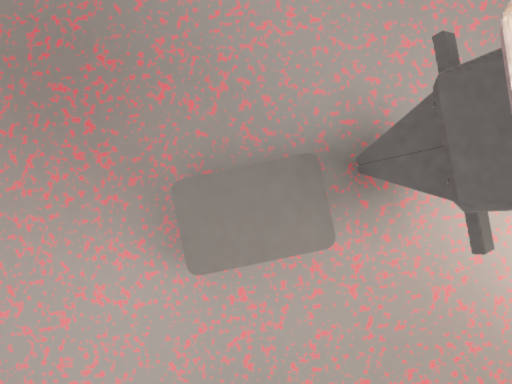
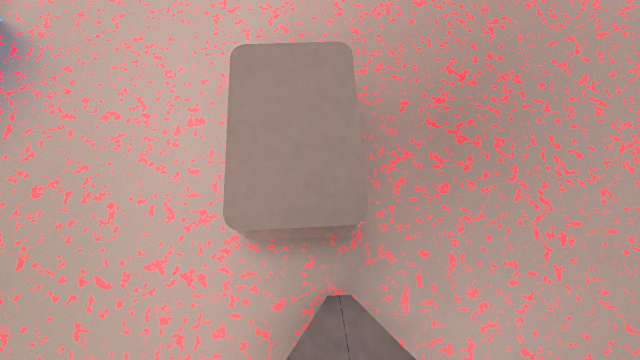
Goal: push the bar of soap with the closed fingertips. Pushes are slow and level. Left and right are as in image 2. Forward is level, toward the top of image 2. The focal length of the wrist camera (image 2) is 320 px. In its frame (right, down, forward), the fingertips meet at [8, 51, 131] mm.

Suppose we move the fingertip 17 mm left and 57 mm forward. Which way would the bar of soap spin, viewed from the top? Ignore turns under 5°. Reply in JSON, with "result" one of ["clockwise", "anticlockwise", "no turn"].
{"result": "no turn"}

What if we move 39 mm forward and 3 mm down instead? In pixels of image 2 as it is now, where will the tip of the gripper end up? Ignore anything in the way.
[336, 213]

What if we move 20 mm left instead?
[291, 305]
